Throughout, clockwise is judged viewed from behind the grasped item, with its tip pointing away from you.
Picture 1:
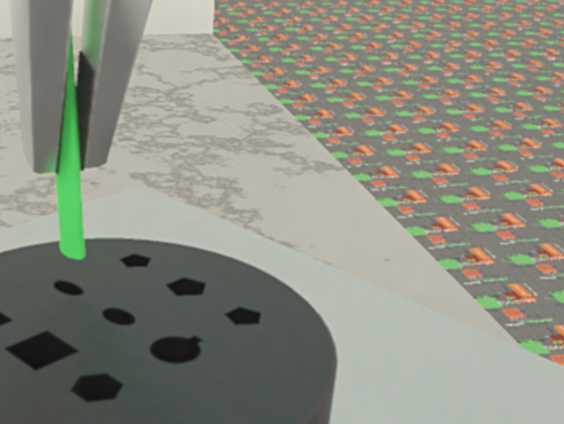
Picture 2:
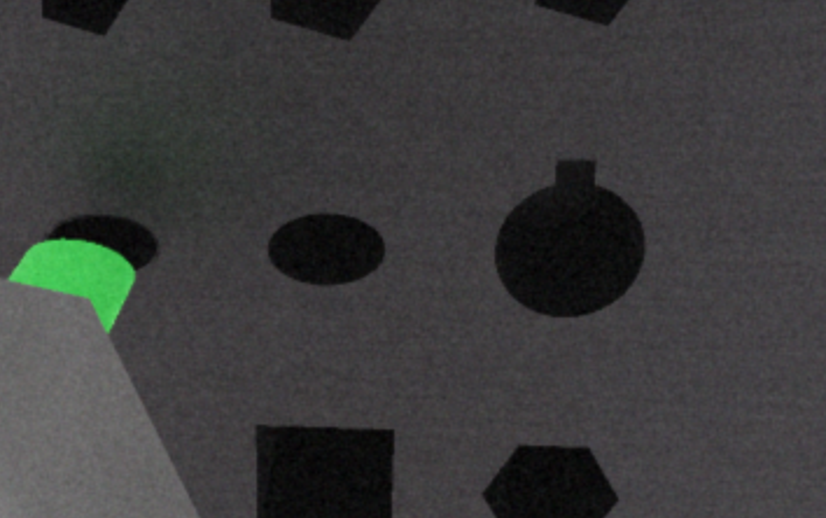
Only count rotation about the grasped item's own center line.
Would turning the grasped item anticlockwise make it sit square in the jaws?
no
